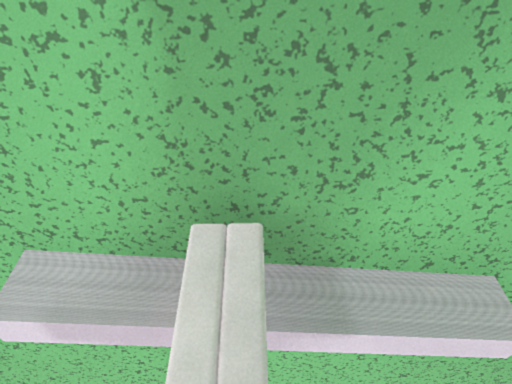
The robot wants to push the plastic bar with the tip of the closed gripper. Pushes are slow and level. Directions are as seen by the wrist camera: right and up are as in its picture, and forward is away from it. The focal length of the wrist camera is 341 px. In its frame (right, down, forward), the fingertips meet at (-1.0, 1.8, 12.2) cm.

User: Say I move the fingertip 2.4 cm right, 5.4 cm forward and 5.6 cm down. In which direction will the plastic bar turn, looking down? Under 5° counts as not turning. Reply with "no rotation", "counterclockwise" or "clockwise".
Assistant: counterclockwise
